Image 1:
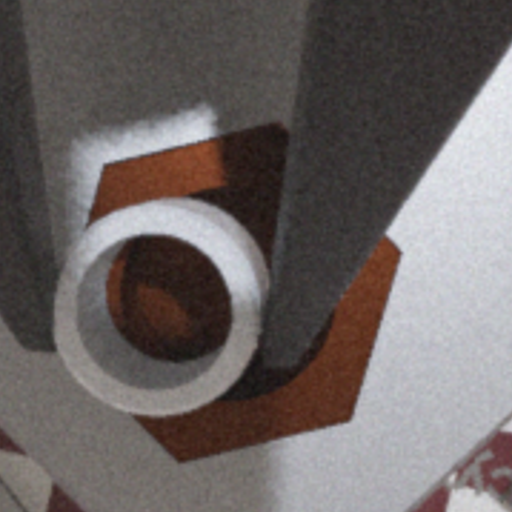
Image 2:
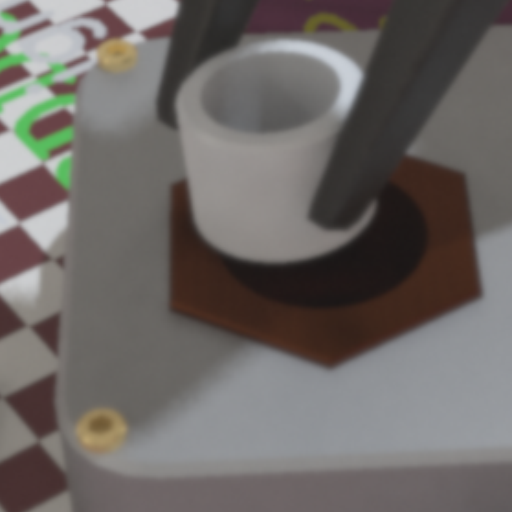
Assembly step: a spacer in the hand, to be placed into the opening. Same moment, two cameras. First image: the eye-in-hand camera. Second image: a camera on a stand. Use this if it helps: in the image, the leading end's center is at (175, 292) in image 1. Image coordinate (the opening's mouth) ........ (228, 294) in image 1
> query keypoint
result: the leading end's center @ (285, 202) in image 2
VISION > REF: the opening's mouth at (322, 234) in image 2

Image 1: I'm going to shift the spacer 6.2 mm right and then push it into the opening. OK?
No. Tilt the spacer's back end 6° right, pivoting on its leading end. Then make that move, and guide it straight in.

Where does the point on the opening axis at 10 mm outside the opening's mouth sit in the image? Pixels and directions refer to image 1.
(229, 305)

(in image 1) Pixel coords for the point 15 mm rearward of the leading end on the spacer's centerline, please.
(155, 310)

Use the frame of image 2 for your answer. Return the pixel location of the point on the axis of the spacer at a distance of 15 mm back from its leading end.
(272, 101)

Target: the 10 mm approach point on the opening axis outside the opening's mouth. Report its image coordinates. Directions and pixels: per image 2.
(321, 170)

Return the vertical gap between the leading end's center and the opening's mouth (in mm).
1.2 mm

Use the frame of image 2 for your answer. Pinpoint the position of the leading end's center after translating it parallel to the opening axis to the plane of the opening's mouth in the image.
(285, 210)

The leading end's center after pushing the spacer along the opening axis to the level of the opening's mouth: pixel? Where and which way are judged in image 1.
(175, 291)

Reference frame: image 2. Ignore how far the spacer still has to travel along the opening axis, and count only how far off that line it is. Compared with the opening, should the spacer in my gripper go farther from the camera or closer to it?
It should go closer to the camera.

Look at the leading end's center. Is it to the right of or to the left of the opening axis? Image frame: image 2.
Left
